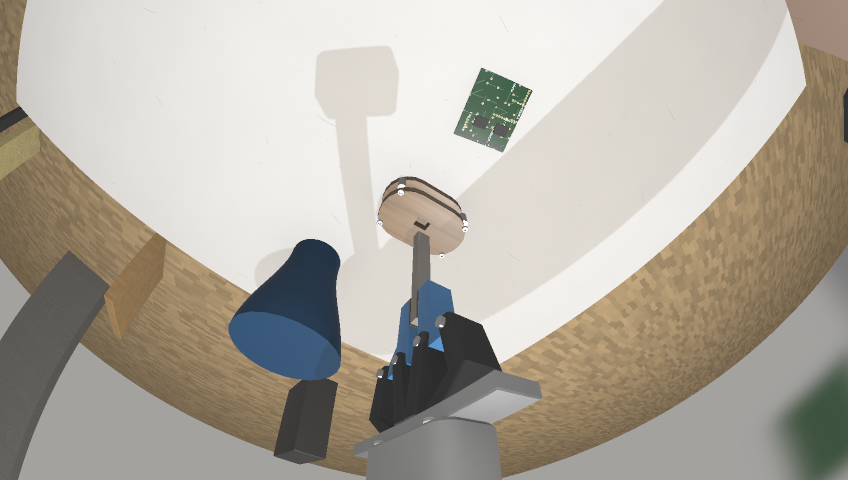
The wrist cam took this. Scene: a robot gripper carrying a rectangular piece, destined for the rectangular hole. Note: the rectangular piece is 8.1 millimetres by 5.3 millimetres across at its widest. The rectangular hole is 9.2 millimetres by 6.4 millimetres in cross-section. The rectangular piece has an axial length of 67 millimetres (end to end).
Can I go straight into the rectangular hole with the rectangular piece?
Yes. It's lined up and straight, so slide it straight in.
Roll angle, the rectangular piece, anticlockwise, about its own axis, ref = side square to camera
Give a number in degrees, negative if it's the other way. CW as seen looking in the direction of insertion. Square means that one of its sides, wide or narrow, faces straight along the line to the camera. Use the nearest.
-33
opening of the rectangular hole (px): [421, 224]
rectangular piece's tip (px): [421, 236]
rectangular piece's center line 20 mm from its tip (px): [421, 257]
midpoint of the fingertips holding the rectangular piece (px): [425, 299]
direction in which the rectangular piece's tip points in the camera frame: [0.00, -0.59, 0.81]
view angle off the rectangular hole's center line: 34 deg
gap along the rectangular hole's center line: 14.5 mm
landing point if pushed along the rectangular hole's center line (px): [421, 223]
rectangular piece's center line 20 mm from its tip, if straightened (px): [421, 257]
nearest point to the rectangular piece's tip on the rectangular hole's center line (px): [421, 237]
